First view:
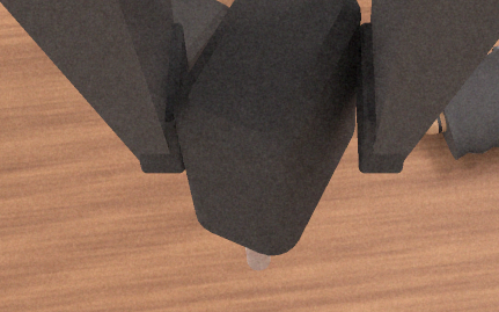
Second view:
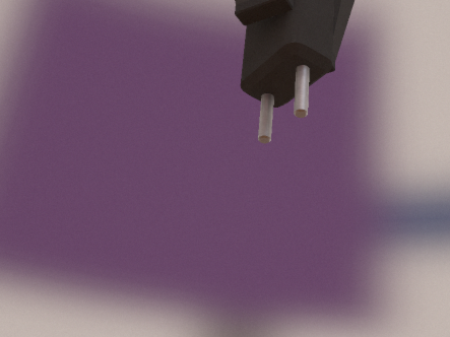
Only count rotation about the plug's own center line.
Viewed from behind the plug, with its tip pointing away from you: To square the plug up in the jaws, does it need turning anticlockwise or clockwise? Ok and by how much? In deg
anticlockwise, 25°

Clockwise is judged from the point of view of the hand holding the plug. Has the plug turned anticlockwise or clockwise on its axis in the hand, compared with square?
clockwise
